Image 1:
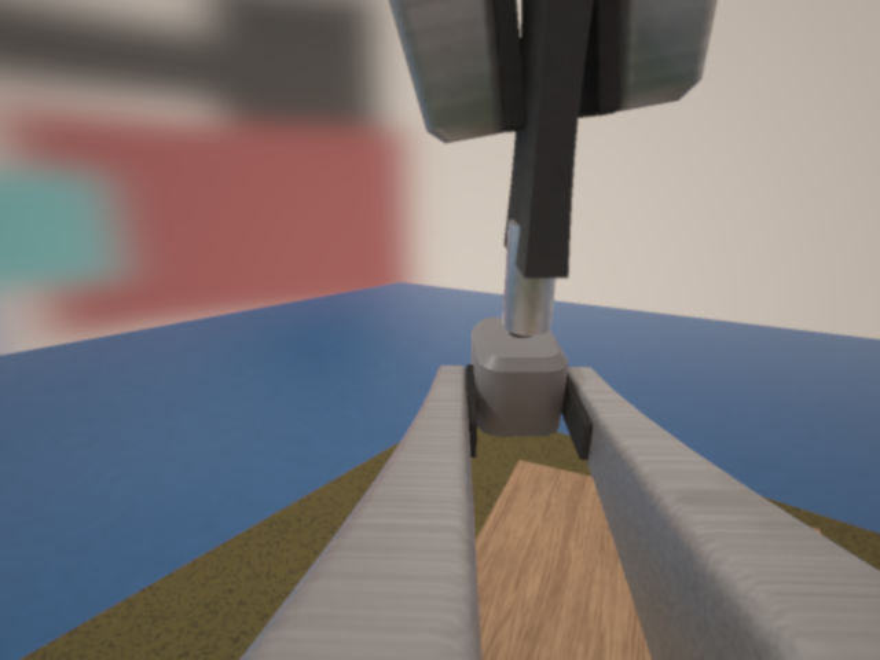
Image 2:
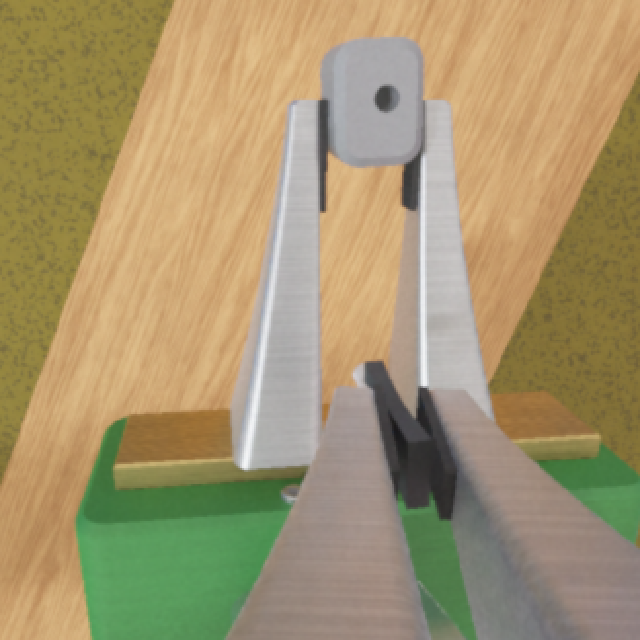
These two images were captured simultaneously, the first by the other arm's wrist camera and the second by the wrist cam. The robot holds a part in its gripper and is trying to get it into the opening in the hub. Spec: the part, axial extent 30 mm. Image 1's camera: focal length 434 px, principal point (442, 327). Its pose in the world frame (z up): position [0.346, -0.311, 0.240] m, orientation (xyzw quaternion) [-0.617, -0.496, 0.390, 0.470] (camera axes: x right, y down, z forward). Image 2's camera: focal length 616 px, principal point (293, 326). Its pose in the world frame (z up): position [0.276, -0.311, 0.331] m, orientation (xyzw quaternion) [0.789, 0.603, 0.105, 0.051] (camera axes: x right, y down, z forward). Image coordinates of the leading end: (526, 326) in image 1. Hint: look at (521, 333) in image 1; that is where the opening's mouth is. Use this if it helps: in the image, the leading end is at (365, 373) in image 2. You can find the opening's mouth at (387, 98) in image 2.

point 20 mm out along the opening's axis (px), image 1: (528, 233)
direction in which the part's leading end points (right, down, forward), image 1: [0.00, 0.91, 0.41]
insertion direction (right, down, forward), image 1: [0.00, 0.91, 0.41]
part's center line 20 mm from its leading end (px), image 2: (397, 434)
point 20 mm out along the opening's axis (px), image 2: (422, 101)
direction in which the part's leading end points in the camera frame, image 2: [-0.12, -0.36, 0.92]
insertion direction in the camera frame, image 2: [-0.12, -0.36, 0.92]
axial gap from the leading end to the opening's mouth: 21.1 mm
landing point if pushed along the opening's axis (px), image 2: (341, 328)
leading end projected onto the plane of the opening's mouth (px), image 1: (511, 504)

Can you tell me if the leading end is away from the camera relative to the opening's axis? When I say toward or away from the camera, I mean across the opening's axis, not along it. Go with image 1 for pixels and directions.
no

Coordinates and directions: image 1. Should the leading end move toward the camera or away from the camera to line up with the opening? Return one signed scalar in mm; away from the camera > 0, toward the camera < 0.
44.5

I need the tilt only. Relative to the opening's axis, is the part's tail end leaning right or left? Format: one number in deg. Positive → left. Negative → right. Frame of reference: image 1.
0
